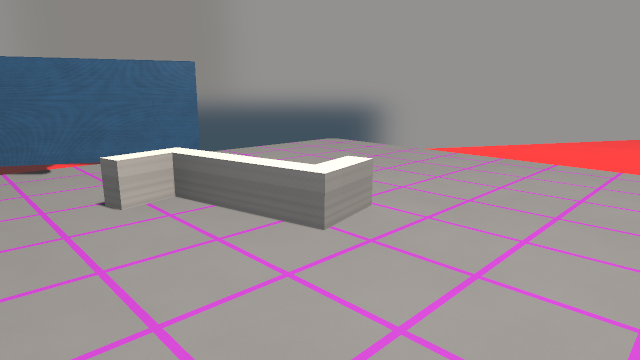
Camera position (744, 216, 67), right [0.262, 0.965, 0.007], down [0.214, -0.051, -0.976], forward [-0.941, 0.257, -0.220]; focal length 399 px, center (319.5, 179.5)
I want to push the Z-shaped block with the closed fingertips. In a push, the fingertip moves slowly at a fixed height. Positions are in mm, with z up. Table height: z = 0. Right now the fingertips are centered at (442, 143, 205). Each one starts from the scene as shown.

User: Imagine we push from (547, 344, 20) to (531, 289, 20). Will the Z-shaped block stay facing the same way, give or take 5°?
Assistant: Yes.

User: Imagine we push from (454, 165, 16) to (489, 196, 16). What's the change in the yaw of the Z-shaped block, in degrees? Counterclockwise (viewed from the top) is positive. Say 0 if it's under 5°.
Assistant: 0

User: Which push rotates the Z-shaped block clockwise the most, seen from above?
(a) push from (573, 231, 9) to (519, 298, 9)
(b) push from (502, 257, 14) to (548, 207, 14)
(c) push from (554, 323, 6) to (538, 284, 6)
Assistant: (b)
